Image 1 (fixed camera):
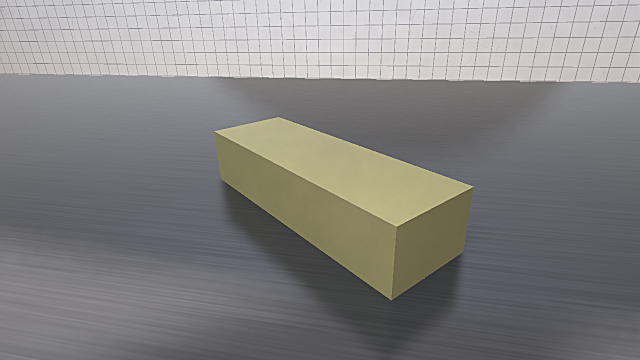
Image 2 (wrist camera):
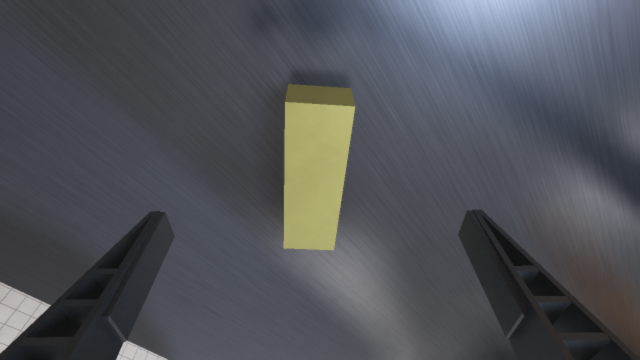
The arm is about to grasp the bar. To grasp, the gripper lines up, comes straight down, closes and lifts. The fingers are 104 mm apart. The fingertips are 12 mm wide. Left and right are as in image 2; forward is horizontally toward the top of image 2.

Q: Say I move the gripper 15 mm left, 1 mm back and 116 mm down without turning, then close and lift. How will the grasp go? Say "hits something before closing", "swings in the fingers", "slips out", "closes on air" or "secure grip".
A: secure grip

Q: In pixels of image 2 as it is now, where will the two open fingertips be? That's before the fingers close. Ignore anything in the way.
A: (212, 96) and (374, 96)

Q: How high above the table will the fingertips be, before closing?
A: 17 mm
